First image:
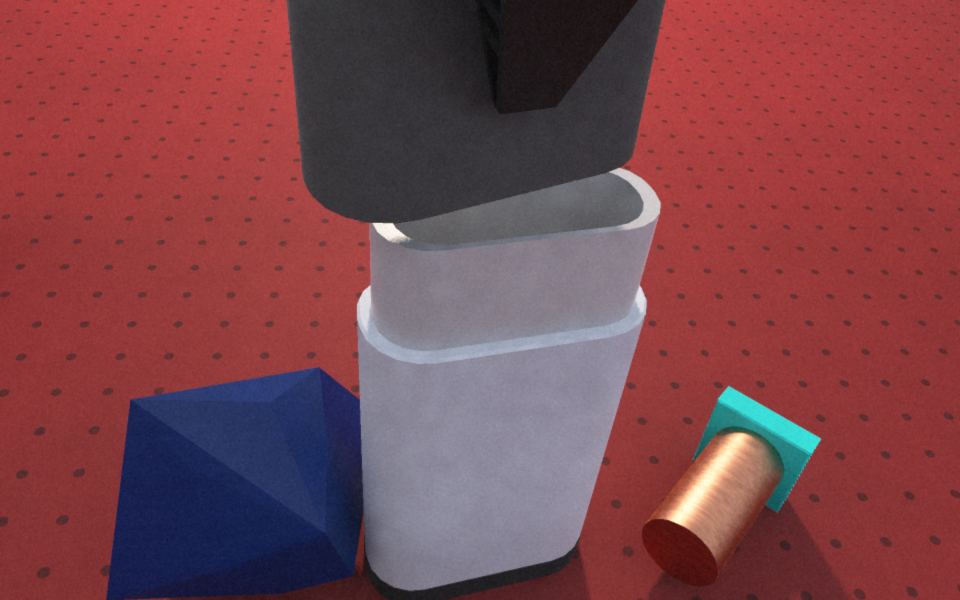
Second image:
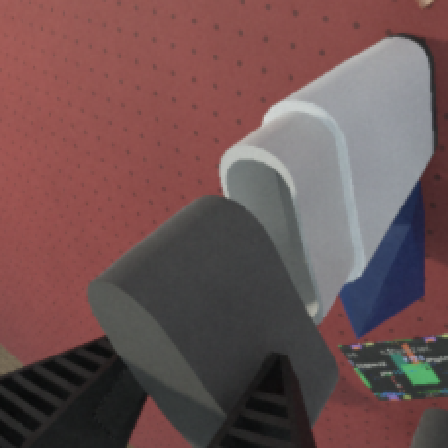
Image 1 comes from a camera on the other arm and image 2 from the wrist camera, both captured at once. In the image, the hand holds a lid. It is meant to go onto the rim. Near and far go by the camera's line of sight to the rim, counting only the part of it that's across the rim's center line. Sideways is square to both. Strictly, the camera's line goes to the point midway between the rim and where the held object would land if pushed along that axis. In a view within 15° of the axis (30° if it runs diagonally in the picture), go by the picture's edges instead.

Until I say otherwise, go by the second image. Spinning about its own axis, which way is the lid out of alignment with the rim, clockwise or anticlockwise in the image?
It's out anticlockwise.
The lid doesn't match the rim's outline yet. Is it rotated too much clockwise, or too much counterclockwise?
It's rotated too much counterclockwise.
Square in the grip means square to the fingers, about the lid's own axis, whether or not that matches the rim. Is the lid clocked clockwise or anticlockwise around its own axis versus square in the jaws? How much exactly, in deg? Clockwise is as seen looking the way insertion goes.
anticlockwise, 13°
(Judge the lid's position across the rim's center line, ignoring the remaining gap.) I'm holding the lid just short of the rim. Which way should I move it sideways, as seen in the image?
Left.
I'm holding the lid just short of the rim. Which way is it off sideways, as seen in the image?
Right.
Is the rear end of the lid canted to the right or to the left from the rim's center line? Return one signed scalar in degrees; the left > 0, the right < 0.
2
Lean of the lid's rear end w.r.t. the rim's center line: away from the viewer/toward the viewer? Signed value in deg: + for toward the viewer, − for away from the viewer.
-2
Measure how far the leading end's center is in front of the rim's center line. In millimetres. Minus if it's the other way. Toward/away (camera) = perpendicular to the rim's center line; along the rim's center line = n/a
-6
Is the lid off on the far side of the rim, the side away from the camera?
Yes
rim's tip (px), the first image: [518, 203]
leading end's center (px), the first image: [477, 157]
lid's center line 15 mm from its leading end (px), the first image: [483, 72]
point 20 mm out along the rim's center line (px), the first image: [532, 103]
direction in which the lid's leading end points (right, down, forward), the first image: [-0.06, 0.77, 0.63]
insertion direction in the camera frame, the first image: [-0.08, 0.75, 0.66]
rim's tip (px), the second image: [271, 246]
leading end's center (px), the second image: [262, 302]
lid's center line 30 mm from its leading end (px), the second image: [194, 387]
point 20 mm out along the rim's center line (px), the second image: [229, 294]
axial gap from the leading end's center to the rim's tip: 11 mm
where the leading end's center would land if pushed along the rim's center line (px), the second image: [283, 276]
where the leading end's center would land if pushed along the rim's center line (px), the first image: [472, 211]
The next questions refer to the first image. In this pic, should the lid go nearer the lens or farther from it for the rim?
Farther
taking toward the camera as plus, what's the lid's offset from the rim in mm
+4 mm
